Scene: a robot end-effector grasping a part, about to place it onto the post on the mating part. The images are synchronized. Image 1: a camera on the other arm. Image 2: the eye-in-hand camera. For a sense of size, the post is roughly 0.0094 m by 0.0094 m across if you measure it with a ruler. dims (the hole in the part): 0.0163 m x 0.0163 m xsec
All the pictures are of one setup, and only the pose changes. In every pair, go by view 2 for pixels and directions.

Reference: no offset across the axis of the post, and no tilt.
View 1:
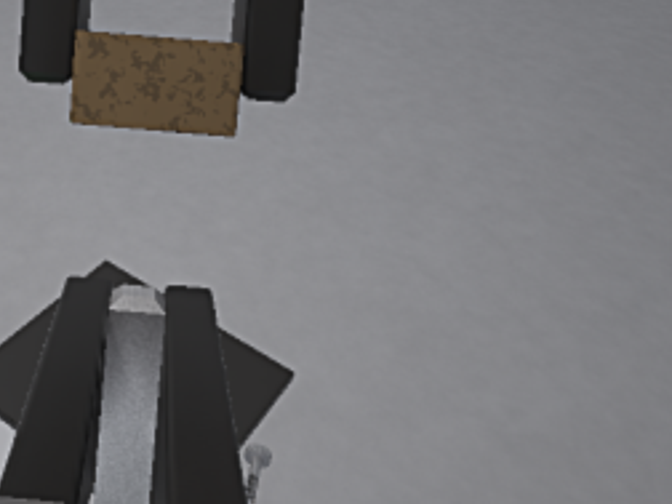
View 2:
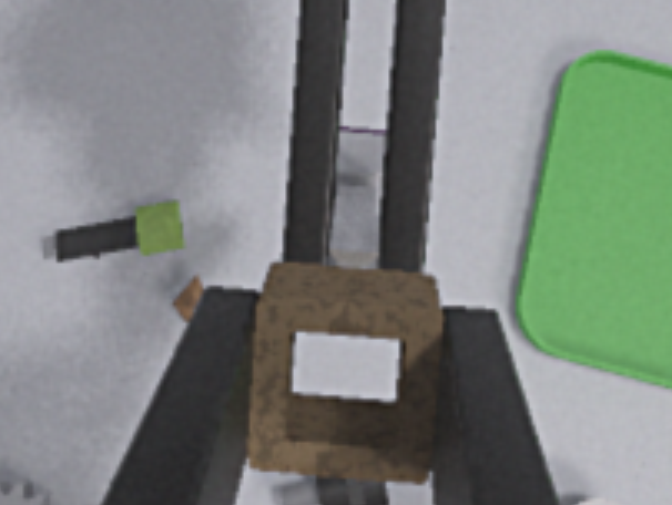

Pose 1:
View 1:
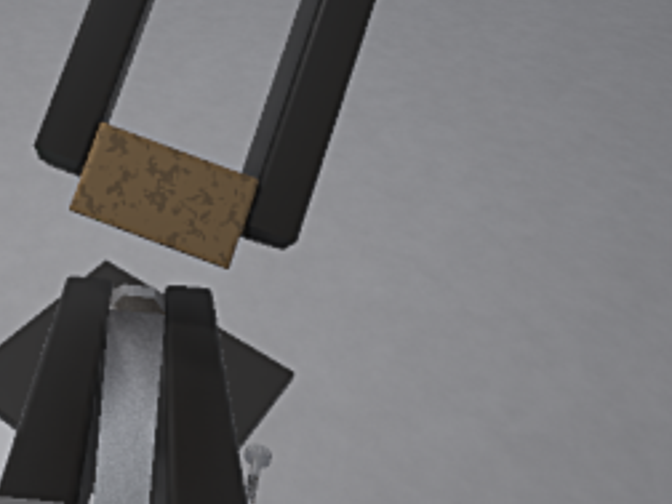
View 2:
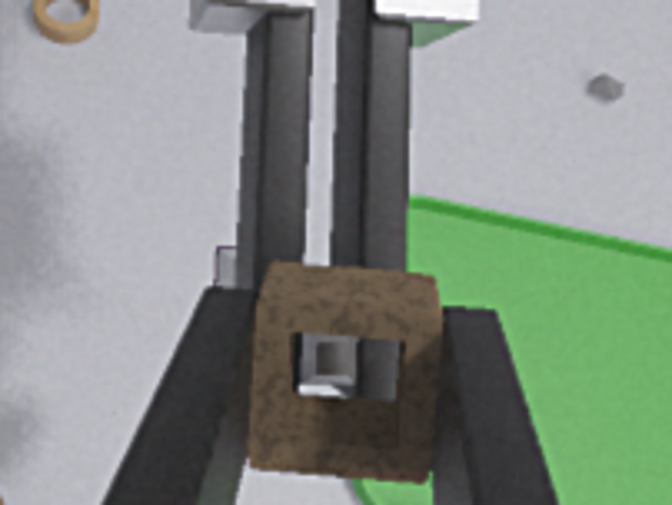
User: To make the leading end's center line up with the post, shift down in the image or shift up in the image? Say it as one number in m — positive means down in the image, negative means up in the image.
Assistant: 0.0040
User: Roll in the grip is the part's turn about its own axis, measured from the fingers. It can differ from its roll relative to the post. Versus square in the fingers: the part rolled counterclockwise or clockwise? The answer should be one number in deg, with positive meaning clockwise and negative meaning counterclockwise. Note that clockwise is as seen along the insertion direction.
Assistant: 0
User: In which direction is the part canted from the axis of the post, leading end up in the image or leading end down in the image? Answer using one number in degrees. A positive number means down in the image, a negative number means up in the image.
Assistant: -12
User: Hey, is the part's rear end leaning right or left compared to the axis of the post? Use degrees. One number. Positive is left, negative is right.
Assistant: 16
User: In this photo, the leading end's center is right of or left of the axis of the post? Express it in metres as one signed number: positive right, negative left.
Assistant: -0.0002
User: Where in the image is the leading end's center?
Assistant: [347, 347]
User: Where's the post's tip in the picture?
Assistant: [332, 358]
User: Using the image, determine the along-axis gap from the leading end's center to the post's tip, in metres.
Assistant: 0.0107 m
